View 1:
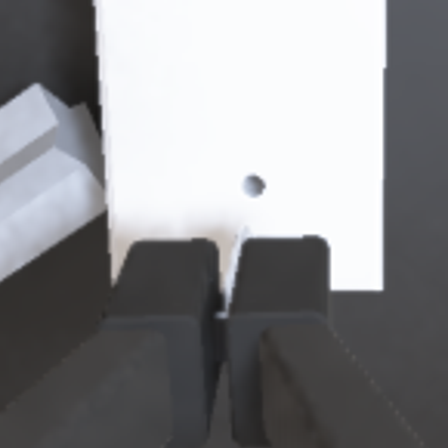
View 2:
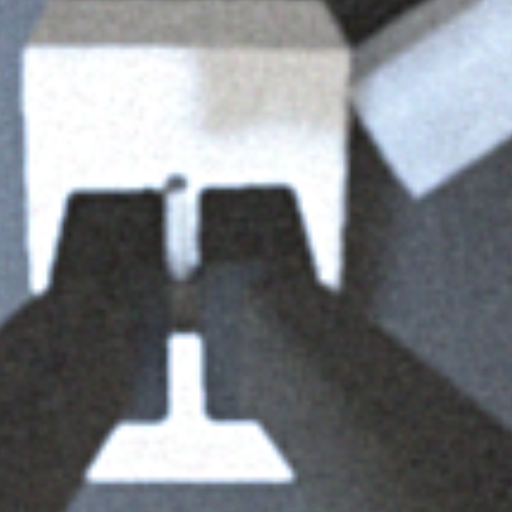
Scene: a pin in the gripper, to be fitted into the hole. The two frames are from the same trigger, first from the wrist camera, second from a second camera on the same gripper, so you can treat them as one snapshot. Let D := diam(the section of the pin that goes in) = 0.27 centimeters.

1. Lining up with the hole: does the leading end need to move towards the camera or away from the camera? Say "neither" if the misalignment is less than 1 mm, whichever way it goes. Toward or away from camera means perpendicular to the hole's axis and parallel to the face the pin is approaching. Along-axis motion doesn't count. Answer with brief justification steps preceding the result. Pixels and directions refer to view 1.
View 1: leading end at (247, 226), hole at (252, 187)
View 2: leading end at (178, 192), hole at (177, 185)
Let g be the gap along the axis, d the offset away from view 1's camera, and s the offset to the right in view 1
s ≈ 0.4 mm
In view 1 it looks 5.7 mm out along the axis: 0.37 g + 0.93 d = 5.7
In view 2 it looks 0.9 mm out along the axis: 0.34 g - 0.92 d - 0.21 s = 0.9
Solving: g = 9.4 mm, d = 2.4 mm
Answer: Towards
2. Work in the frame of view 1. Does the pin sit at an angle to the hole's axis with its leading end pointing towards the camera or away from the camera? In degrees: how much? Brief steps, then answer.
If it were straight, the pin would be seen about 23° from end-on
It's seen about 24° from end-on
Its back end leans 24 - 23 = 1° away from the camera, so its leading end points towards the camera
Answer: 1° towards
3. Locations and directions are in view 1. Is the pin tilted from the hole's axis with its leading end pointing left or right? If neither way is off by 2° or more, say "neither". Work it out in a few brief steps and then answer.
Leading end at (247, 226)
30 mm back along its center line: (226, 324)
If it were straight, that would be at (228, 323)
The difference has a component of 1.8 px left
At about 8.33 px/mm, that's 1.8 / 8.33 = 0.2 mm
Its back end leans asin(0.2 / 30) = 0° that way
Answer: neither
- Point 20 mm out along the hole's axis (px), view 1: (241, 240)
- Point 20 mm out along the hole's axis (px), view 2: (178, 244)
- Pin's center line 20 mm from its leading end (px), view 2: (182, 256)
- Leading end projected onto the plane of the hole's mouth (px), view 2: (178, 167)
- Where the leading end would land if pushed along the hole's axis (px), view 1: (252, 202)
